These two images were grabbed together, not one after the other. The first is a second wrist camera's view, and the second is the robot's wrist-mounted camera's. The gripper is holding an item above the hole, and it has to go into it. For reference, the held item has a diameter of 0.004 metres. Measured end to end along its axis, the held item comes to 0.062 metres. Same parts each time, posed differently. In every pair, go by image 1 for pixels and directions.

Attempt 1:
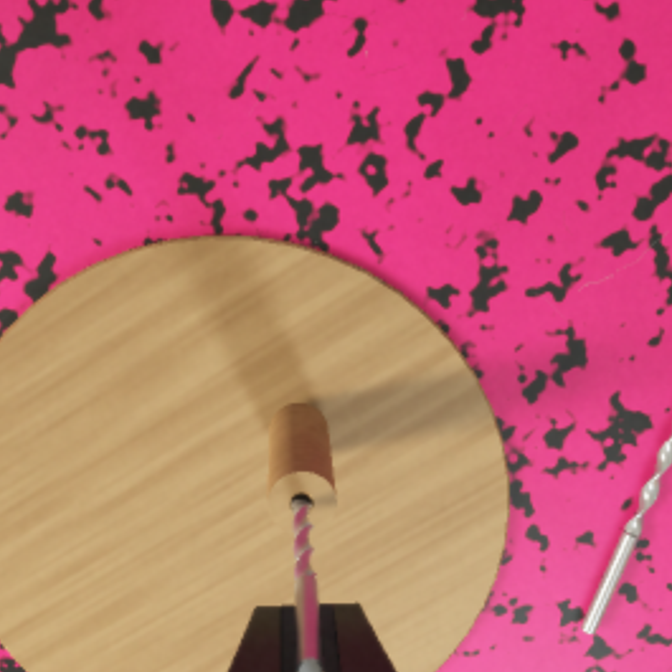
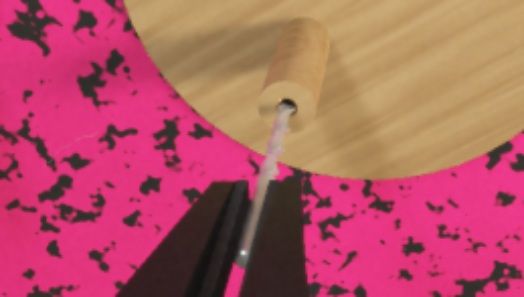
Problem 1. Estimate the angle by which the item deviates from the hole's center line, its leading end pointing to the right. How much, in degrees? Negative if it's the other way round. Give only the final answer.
0
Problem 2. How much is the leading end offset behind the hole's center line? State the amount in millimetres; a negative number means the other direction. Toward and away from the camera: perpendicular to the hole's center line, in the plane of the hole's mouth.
0
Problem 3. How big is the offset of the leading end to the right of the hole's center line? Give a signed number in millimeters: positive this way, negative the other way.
0
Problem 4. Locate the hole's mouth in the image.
(302, 504)
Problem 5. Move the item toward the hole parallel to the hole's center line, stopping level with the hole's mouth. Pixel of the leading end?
(302, 504)

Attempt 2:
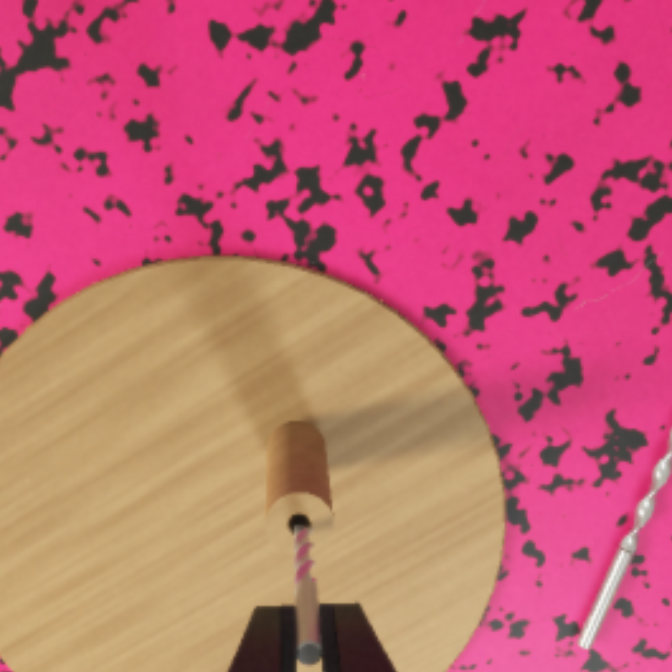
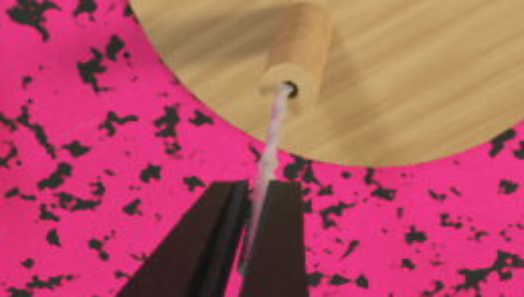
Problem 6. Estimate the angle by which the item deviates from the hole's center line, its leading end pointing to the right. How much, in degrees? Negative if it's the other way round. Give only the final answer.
0
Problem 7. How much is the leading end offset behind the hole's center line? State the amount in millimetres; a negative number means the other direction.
+1
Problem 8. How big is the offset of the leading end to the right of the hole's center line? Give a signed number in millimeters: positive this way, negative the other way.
+1
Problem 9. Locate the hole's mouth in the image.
(299, 524)
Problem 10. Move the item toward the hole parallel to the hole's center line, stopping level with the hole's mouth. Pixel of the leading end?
(303, 529)

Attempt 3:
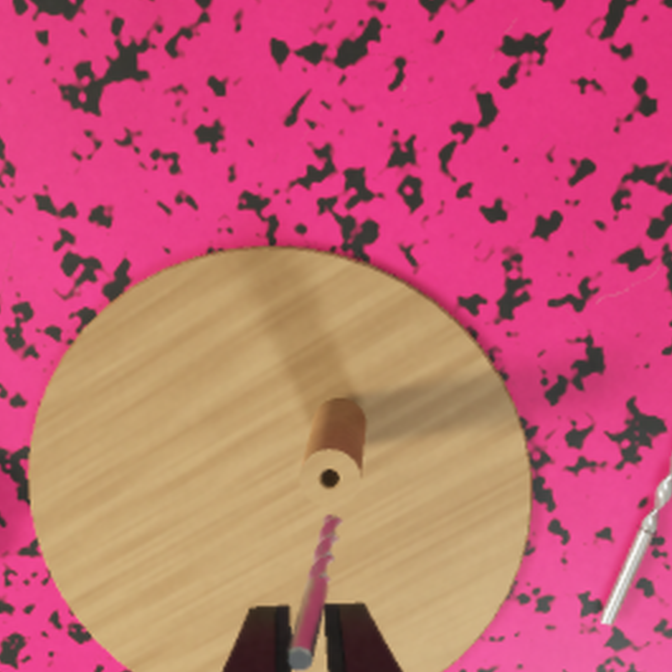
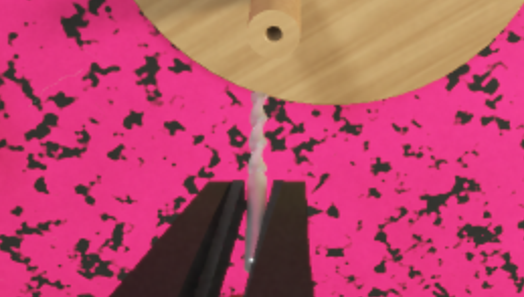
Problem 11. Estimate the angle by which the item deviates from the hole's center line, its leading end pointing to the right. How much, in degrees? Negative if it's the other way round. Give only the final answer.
+2
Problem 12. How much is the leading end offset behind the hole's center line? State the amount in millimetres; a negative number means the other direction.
-2
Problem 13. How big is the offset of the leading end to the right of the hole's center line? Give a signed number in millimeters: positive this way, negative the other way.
+2
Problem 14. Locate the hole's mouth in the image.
(329, 478)
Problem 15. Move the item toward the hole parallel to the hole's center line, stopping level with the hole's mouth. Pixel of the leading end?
(341, 471)
